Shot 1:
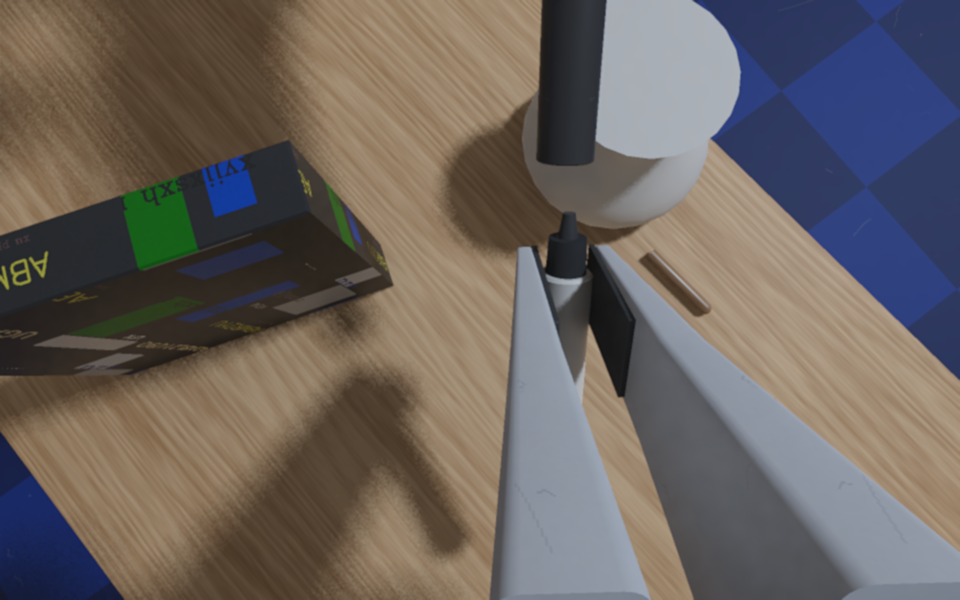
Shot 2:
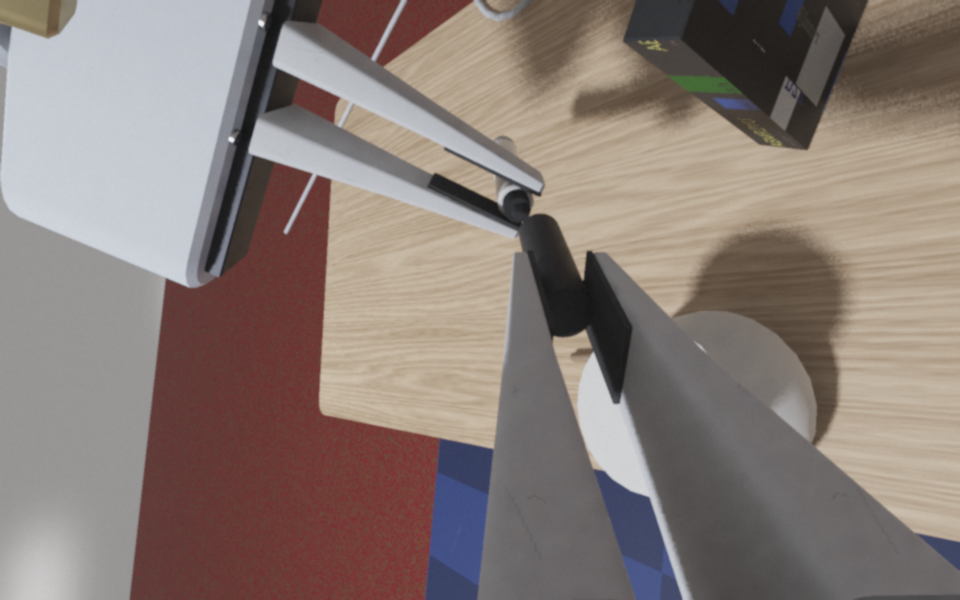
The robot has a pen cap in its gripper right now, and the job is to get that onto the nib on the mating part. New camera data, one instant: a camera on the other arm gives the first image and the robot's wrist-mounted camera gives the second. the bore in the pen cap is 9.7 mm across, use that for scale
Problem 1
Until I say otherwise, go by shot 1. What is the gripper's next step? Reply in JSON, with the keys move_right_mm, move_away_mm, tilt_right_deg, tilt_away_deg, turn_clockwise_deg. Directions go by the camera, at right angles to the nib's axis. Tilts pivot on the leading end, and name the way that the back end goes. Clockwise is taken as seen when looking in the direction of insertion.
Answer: {"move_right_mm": 1.6, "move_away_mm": -5.1, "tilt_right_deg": 0, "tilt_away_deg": 0, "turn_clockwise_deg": 0}

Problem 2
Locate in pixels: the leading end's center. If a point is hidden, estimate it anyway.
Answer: (564, 161)

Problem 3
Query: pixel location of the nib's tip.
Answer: (569, 213)

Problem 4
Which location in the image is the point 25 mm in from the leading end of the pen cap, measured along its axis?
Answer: (572, 27)

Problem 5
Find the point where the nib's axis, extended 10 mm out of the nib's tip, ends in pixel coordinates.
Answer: (572, 164)

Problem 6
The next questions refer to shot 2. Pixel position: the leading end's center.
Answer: (539, 232)

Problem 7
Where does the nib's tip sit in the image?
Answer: (519, 216)

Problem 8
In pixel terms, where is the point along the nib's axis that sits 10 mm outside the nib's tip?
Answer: (522, 227)

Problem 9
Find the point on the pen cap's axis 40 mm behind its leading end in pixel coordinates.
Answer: (560, 296)

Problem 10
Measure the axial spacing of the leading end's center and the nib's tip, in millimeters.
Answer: 10 mm

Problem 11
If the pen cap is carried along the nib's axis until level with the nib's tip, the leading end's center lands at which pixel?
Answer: (535, 221)

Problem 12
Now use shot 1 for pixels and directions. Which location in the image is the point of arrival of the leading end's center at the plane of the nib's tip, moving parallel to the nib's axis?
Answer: (562, 206)
